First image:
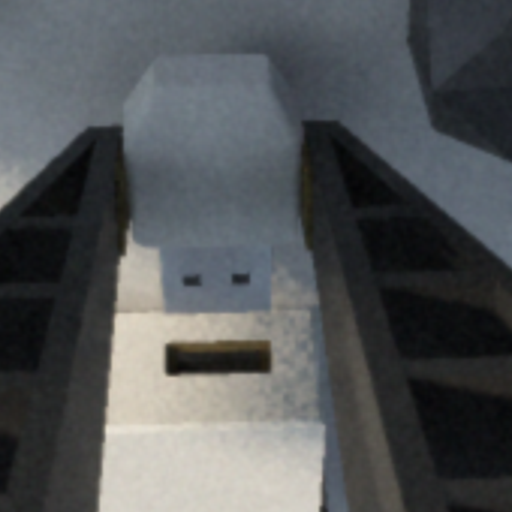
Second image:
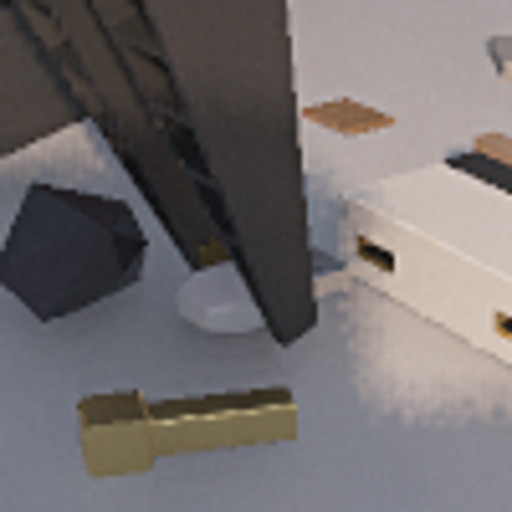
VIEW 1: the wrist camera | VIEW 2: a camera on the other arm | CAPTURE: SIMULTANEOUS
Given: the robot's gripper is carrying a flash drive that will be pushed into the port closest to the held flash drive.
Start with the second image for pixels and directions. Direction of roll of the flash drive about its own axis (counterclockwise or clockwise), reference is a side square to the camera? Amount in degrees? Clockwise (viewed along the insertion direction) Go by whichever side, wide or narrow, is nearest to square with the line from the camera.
Unclear from this view: probably between 53.0 degrees clockwise and 18.0 degrees clockwise. I'd look again from closer, or from another side.
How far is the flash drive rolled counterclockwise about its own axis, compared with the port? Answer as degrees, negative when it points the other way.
0.0
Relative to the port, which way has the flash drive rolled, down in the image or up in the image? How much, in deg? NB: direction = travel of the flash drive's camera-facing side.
0.0 degrees
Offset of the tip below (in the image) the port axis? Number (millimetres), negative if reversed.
-0.1
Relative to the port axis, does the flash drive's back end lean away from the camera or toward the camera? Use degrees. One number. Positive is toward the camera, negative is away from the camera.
0.1
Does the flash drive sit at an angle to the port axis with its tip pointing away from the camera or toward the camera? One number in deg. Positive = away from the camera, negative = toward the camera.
0.1
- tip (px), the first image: [217, 299]
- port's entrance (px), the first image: [218, 357]
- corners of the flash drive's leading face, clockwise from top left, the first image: [162, 285], [270, 282], [272, 313], [162, 316]
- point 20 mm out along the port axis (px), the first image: [215, 237]
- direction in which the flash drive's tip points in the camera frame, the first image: [0.01, 0.73, 0.68]
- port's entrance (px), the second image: [374, 254]
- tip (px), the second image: [332, 266]
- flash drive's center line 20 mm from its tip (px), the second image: [248, 292]
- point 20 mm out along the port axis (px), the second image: [292, 279]
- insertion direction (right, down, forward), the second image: [0.75, -0.32, 0.58]
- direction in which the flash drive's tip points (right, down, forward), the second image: [0.75, -0.32, 0.58]
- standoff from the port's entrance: 10.3 mm
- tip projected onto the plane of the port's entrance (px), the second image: [373, 253]
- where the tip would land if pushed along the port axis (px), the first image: [218, 358]
